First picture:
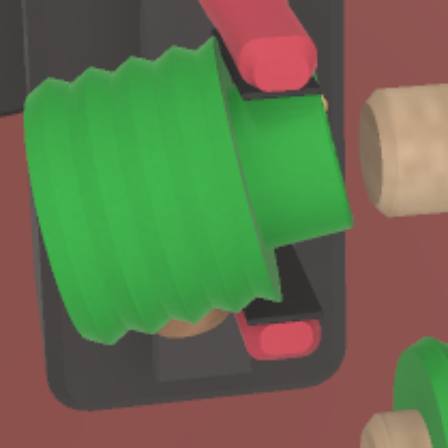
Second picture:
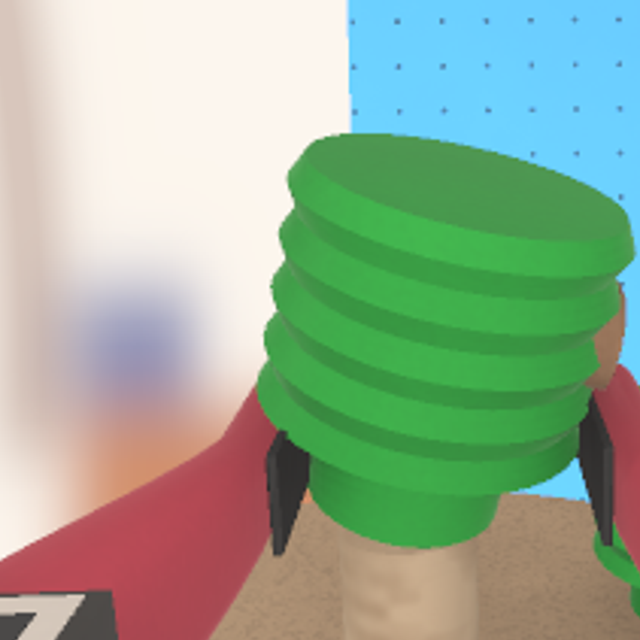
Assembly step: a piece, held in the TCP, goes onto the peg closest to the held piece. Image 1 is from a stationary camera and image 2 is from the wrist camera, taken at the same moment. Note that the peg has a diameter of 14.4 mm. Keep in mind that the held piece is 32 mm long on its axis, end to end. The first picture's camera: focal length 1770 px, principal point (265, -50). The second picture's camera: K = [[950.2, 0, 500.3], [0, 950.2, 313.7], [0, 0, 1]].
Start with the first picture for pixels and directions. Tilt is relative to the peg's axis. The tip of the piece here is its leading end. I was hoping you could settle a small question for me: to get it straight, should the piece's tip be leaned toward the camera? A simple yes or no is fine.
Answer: No
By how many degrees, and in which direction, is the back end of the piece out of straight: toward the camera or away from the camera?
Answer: 12°, away from the camera
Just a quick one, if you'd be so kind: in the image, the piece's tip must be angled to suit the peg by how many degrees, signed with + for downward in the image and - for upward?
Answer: +9°
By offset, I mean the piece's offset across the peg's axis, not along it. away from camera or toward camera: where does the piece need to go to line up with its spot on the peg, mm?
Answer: toward camera, 3 mm
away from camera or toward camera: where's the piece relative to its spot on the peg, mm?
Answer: away from camera, 3 mm
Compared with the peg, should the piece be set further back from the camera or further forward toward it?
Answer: Further forward
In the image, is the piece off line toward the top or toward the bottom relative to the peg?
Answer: Toward the top
